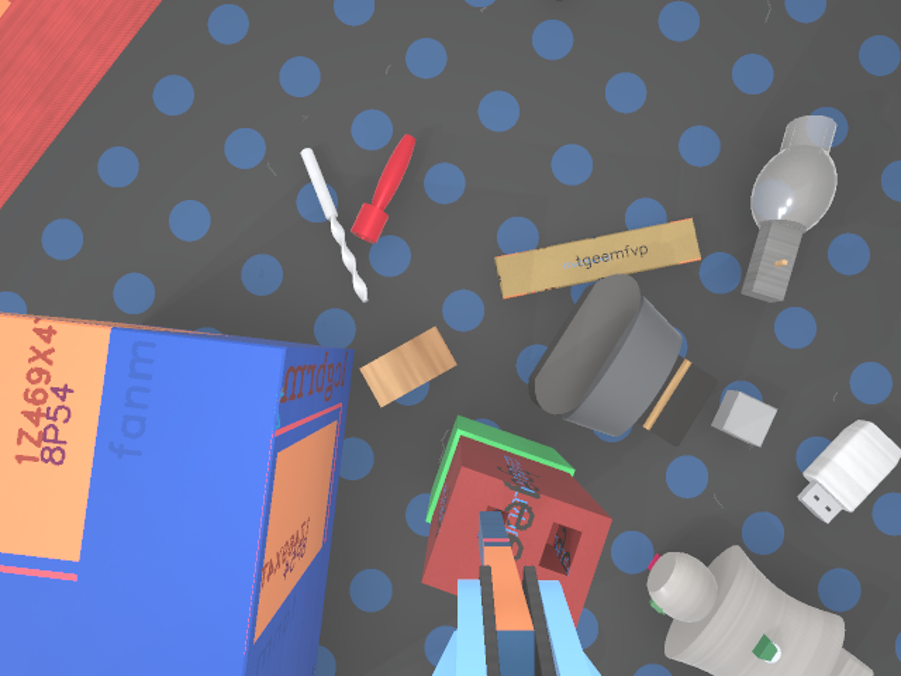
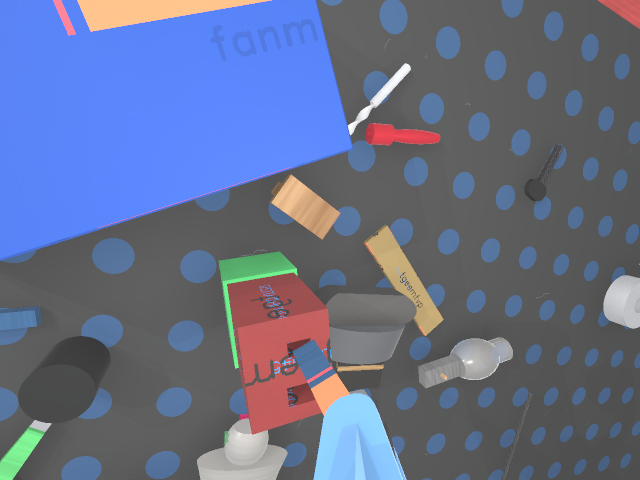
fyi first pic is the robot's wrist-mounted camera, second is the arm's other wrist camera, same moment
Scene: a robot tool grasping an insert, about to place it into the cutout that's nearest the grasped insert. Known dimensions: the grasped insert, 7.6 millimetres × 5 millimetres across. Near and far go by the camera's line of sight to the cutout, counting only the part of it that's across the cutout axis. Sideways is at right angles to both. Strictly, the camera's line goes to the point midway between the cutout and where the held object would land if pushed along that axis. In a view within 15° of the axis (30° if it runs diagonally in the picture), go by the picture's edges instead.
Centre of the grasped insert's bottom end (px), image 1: (489, 528)
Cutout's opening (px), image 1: (493, 525)
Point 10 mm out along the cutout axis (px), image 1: (496, 541)
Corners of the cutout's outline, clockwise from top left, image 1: (488, 505), (508, 513), (498, 544), (477, 537)
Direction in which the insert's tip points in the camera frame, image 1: [0.00, 0.02, 1.00]
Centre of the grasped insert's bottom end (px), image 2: (306, 351)
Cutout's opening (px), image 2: (299, 348)
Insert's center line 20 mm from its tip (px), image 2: (328, 389)
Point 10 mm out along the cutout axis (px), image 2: (308, 364)
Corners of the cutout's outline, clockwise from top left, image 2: (287, 343), (310, 338), (311, 352), (288, 358)
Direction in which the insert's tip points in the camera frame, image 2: [-0.33, -0.19, 0.92]
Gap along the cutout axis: 5.4 mm
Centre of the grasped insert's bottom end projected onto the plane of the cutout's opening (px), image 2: (301, 343)
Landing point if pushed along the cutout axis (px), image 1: (488, 519)

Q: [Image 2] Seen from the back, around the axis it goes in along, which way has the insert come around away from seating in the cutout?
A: Counterclockwise

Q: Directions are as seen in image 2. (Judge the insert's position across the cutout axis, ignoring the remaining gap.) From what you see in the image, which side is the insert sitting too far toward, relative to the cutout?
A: The right

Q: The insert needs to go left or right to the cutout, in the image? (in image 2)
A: Left

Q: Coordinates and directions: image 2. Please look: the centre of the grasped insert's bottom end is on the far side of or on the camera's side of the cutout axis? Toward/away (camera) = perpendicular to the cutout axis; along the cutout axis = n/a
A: Camera's side

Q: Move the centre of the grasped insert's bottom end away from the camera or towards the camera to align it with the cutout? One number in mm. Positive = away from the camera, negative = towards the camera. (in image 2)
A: 1.1

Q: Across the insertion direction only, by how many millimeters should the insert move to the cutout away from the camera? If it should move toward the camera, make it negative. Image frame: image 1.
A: +1.5 mm

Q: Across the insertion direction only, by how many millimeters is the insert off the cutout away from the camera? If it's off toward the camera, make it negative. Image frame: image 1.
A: -1.5 mm
